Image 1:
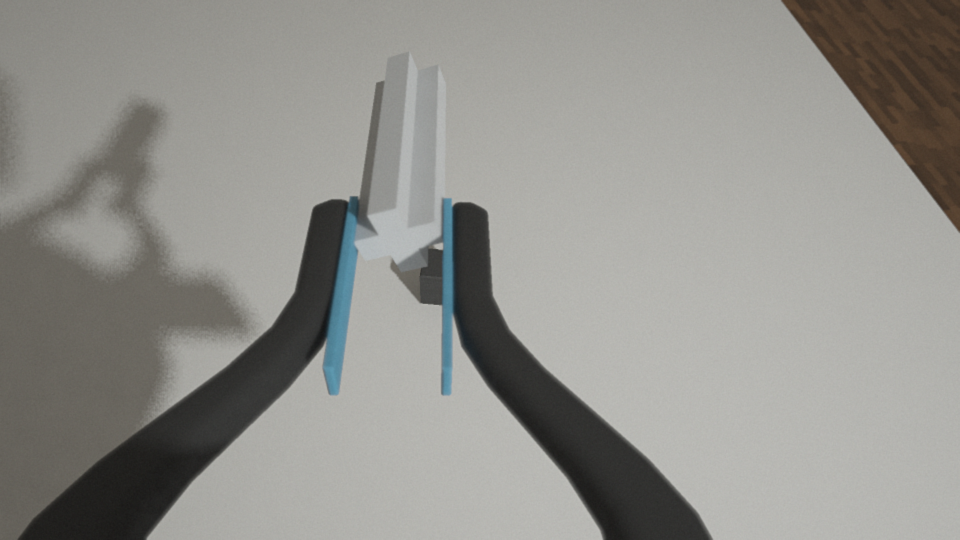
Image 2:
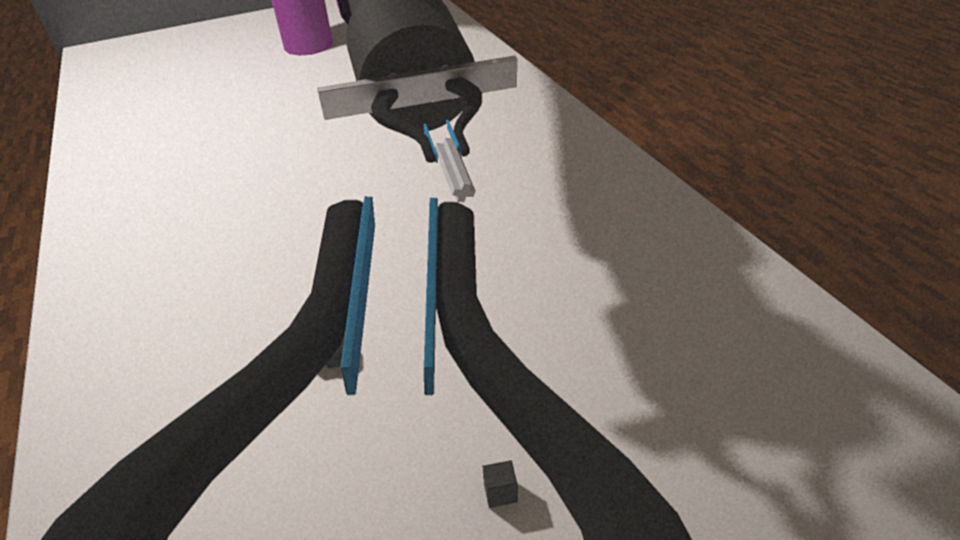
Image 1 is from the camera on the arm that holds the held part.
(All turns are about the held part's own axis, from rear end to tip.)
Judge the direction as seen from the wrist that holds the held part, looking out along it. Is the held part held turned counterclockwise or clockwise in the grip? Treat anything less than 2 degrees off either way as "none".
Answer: counterclockwise
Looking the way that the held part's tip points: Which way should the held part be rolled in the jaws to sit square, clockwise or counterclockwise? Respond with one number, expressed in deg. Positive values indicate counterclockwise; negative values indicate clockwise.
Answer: -20
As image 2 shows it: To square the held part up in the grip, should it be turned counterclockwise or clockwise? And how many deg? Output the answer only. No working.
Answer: counterclockwise, 20 degrees
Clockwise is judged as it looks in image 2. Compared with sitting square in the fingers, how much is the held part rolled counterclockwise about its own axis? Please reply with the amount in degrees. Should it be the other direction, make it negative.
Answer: -20
